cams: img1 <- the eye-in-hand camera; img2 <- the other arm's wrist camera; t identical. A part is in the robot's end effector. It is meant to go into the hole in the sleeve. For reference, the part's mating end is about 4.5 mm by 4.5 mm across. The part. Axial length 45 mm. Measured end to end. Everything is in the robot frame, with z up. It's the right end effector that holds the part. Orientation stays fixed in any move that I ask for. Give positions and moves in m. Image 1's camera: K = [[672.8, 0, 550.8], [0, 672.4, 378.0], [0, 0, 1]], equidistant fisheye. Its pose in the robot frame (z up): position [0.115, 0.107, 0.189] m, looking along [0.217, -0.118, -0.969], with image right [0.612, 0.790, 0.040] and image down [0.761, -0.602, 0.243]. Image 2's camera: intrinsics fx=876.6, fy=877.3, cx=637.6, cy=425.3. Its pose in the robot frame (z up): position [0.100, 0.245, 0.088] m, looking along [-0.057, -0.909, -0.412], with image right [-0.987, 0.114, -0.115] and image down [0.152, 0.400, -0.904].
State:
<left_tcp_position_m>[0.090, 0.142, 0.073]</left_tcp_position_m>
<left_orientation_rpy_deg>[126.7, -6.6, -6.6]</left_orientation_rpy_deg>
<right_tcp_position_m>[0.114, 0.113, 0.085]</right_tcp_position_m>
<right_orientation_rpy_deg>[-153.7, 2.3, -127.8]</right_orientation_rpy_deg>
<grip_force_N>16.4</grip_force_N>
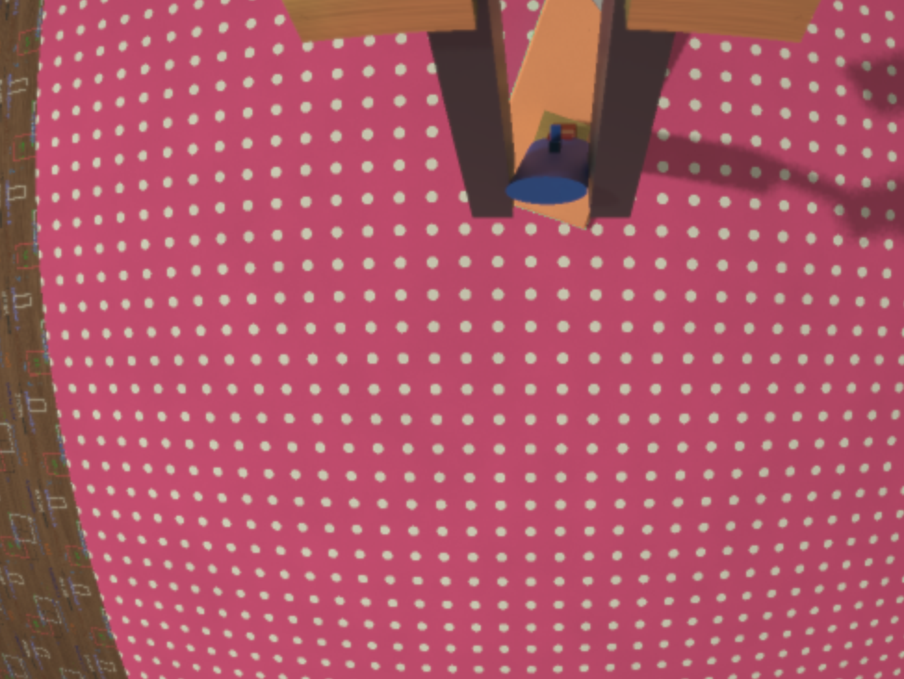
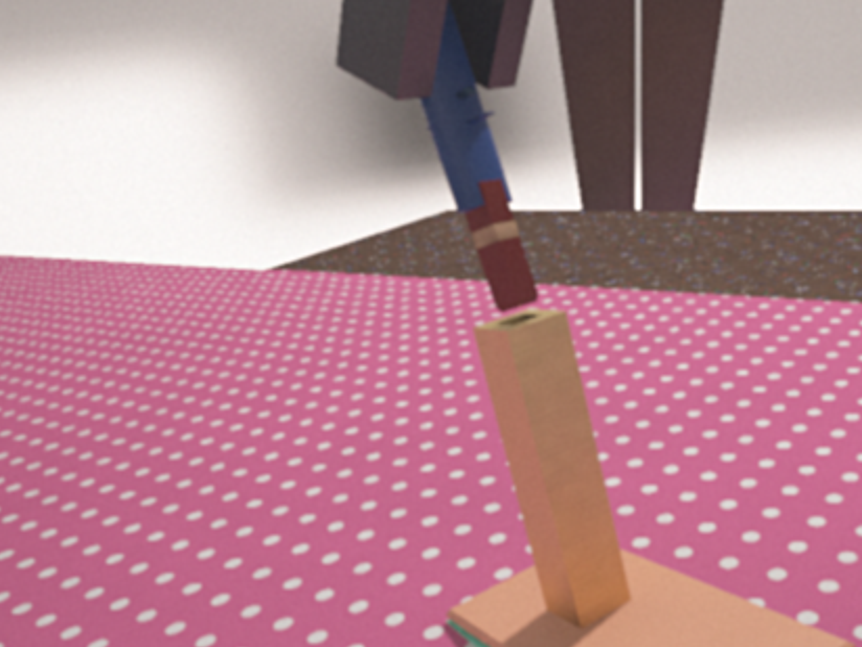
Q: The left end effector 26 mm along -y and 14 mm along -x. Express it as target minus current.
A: [-0.014, -0.026, 0.000]
